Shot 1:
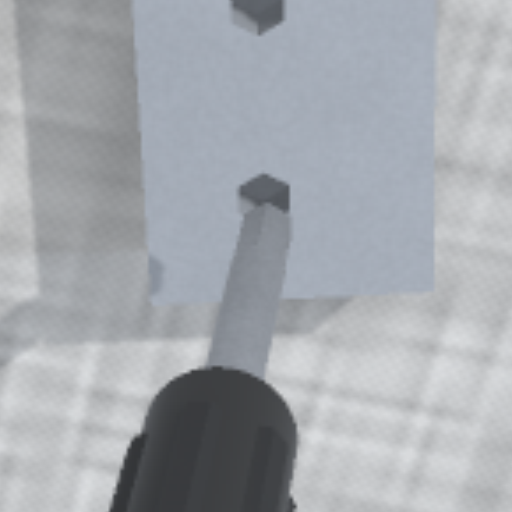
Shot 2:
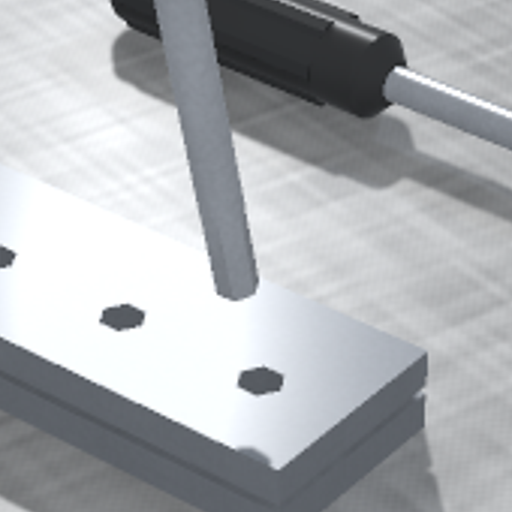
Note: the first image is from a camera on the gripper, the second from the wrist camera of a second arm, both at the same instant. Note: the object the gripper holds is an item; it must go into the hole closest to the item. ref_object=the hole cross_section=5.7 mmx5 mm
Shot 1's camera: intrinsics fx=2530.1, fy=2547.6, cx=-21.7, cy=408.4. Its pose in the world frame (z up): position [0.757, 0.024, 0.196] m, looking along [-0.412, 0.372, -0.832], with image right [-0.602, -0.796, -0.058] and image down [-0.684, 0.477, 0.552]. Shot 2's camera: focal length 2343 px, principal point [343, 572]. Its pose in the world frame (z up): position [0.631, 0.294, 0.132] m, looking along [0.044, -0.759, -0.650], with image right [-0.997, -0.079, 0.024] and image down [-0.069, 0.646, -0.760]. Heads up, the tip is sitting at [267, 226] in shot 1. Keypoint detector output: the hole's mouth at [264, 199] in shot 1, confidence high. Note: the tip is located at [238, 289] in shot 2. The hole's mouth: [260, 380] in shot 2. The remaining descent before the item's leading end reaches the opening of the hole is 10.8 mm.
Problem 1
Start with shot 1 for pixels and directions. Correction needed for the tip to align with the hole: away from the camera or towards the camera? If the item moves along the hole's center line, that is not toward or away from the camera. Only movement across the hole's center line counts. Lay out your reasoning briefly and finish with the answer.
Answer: Shot 1: tip at [267, 226], hole at [264, 199]
Shot 2: tip at [238, 289], hole at [260, 380]
Let g be the gap along the axis, d the offset away from shot 1's camera, and s the offset to the right in shot 1
s ≈ 0.2 mm
In shot 1 it looks 2.5 mm out along the axis: 0.48 g + 0.88 d = 2.5
In shot 2 it looks 9.9 mm out along the axis: 0.81 g - 0.34 d + 0.48 s = 9.9
Solving: g = 10.8 mm, d = -3.1 mm
Answer: Away

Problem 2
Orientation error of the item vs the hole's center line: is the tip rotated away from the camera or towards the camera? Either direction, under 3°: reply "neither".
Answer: Away

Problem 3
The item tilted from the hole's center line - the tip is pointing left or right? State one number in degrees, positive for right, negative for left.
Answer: 7
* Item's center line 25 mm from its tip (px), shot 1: [240, 345]
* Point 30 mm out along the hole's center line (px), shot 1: [276, 366]
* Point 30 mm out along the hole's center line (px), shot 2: [260, 143]
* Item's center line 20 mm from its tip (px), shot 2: [206, 132]
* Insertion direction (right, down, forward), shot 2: [-0.02, 0.76, 0.65]
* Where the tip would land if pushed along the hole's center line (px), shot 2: [238, 370]
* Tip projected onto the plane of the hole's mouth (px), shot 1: [263, 170]

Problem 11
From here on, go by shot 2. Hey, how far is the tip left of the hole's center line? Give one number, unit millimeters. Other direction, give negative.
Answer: 2.4
